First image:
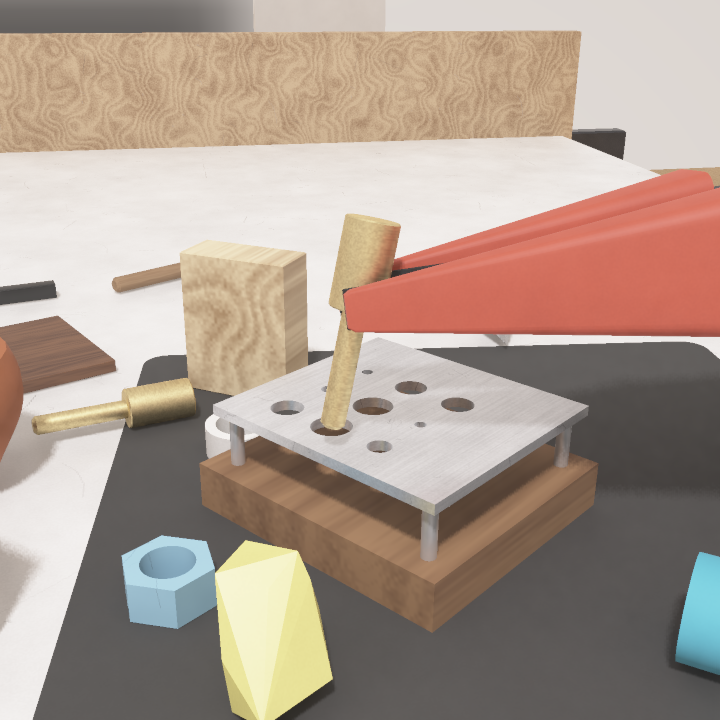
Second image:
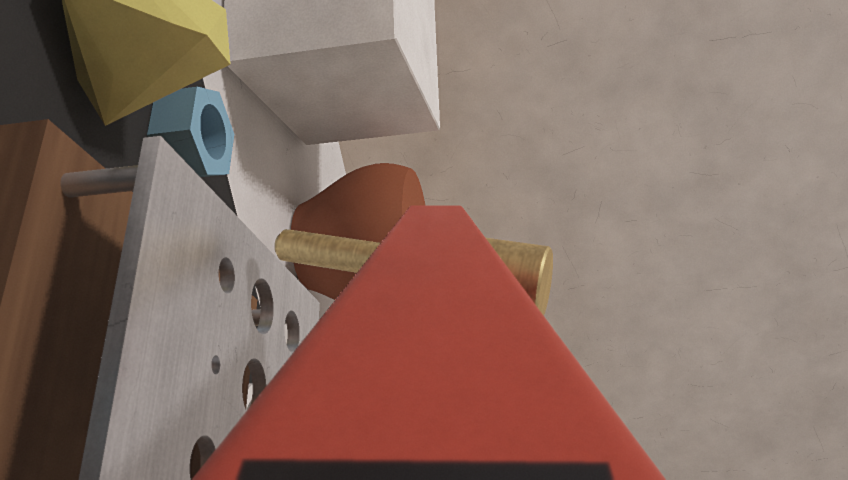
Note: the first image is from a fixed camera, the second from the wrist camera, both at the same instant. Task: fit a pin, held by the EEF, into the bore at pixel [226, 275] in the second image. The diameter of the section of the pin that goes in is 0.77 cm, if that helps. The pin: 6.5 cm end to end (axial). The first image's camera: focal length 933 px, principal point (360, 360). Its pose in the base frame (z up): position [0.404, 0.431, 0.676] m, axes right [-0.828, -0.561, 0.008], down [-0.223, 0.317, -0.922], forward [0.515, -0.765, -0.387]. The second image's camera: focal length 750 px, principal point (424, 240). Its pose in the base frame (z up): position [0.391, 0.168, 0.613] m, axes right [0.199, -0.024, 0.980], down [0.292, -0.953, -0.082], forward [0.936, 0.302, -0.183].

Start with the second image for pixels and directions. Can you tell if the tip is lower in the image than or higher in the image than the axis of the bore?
Higher
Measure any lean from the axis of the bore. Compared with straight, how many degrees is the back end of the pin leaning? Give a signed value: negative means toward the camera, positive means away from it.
-8°
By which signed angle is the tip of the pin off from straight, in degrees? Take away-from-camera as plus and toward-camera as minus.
+8°
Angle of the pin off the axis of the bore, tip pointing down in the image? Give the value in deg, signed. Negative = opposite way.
-12
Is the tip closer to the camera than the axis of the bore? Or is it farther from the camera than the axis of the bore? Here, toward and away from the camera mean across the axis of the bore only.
Farther
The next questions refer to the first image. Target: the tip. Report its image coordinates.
(332, 426)
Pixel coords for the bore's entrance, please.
(379, 446)
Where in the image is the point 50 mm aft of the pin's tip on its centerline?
(363, 268)
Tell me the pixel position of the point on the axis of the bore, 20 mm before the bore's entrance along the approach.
(380, 388)
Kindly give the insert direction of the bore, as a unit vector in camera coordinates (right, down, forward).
[-0.01, 0.92, 0.39]
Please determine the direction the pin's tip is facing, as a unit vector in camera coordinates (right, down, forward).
[-0.19, 0.96, 0.22]
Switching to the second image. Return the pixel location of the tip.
(279, 244)
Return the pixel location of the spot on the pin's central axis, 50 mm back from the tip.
(479, 274)
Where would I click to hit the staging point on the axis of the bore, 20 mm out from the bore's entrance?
(311, 268)
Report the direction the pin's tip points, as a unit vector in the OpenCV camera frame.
[-0.94, -0.13, 0.31]
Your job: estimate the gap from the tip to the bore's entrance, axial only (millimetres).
7.8 mm
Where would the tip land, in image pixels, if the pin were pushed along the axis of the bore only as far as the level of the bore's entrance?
(249, 246)
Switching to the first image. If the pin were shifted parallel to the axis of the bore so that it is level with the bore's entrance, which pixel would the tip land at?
(332, 449)
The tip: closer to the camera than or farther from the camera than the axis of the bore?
Closer
